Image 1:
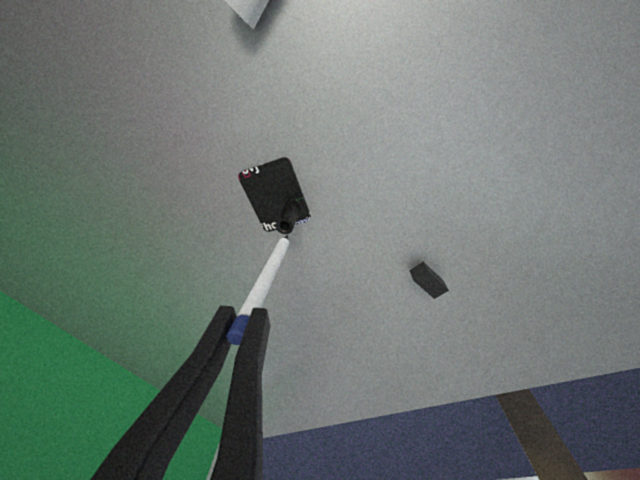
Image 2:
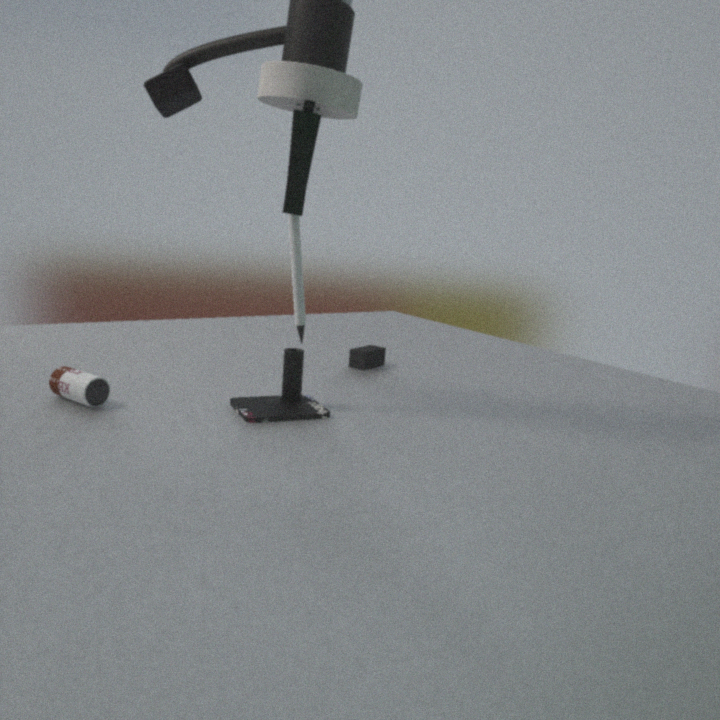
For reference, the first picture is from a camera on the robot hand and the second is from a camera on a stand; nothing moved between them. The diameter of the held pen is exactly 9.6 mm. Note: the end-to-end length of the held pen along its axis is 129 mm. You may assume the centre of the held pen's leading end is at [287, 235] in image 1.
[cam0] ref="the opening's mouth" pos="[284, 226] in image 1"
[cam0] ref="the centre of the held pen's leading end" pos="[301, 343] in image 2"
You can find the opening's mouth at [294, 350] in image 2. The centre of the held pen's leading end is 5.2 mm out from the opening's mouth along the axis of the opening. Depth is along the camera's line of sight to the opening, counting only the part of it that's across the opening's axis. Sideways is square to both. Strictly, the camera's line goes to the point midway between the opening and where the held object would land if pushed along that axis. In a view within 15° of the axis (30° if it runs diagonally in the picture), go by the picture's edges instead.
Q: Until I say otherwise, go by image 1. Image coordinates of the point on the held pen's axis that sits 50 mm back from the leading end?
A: [275, 259]
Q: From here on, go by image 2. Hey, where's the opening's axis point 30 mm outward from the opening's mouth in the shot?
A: [296, 317]
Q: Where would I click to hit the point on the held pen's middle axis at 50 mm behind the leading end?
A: [298, 289]
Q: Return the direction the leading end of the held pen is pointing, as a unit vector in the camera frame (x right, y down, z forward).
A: [0.04, 0.97, 0.24]
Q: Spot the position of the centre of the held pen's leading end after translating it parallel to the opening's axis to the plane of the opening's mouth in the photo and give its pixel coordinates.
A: [301, 349]
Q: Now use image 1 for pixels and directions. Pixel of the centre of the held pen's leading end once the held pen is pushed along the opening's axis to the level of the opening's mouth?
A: [288, 232]
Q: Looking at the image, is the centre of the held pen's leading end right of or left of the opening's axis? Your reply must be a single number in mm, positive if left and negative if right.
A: -6
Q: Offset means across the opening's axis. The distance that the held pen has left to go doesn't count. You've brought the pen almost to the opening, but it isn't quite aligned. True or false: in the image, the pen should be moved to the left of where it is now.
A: True
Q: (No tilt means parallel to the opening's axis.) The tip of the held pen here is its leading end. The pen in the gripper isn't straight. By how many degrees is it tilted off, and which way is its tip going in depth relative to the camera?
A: 6°, tip away from the camera
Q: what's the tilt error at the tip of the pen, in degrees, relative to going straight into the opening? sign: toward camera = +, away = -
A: -6°
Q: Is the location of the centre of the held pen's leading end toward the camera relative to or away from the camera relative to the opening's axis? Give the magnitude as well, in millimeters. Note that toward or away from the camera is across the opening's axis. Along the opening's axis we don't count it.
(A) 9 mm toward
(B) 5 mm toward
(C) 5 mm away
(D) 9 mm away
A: C
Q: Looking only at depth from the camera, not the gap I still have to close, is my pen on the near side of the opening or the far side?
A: It's on the far side.
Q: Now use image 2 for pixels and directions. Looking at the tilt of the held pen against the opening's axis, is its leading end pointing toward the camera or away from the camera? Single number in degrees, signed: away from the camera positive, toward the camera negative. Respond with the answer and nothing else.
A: 0
